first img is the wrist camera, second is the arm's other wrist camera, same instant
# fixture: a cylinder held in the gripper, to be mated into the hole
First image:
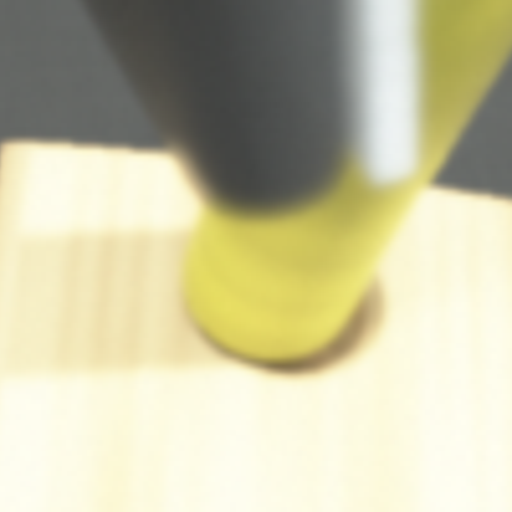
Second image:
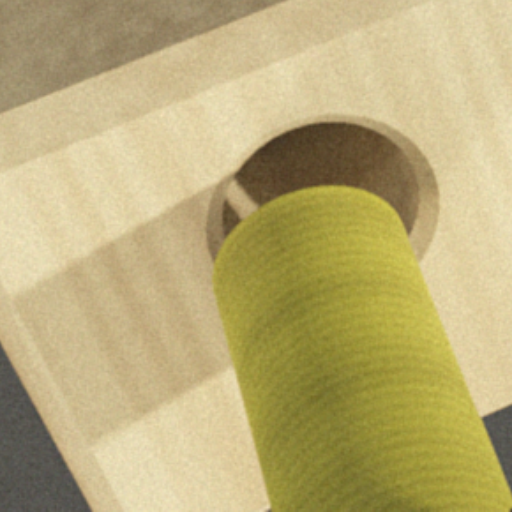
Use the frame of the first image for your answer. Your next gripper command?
Swing the cylinder's rear end 3° left and 11° away from the camera, pivoting on its tip. Shift the cylinder 1.1 mm right and 0.9 mm away from the camera. Then push it straight in.
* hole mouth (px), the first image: (285, 294)
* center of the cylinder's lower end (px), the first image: (268, 279)
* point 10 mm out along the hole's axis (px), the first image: (322, 183)
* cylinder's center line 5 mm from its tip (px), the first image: (286, 239)
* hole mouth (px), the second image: (325, 218)
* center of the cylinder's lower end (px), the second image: (310, 262)
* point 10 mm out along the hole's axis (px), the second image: (360, 339)
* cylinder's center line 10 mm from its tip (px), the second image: (362, 420)
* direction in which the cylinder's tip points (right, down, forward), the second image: [-0.33, -0.51, 0.79]
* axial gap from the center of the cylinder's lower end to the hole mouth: 2.1 mm
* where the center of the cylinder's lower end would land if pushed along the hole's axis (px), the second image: (304, 238)
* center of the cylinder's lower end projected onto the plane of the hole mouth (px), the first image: (261, 301)
